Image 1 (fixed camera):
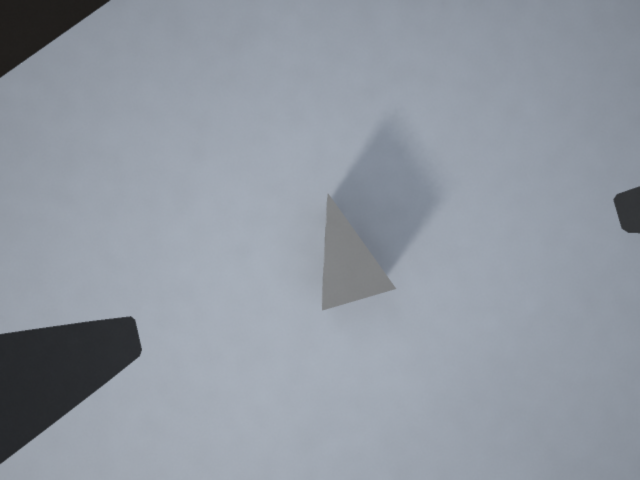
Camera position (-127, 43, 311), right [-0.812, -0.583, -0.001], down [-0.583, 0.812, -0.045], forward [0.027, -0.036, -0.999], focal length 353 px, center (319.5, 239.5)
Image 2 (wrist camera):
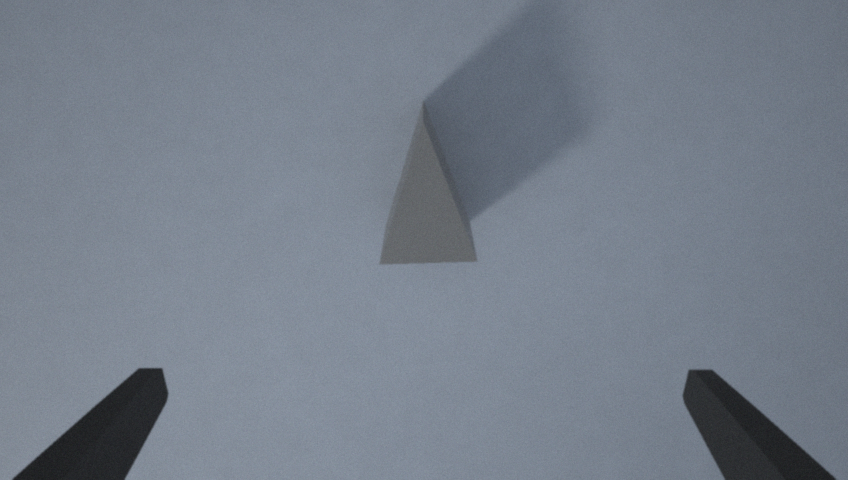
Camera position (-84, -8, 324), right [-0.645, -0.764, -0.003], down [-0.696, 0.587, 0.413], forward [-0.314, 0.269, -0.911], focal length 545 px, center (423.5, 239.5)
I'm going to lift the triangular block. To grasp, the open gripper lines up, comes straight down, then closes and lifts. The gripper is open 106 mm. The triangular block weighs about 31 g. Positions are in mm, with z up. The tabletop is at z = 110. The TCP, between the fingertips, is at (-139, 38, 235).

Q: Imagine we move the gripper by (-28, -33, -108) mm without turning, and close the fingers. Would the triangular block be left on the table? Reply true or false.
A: true

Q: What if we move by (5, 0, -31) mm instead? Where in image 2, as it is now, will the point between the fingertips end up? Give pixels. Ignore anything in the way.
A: (411, 289)

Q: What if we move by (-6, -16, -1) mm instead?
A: (505, 356)

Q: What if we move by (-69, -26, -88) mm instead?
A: (595, 307)
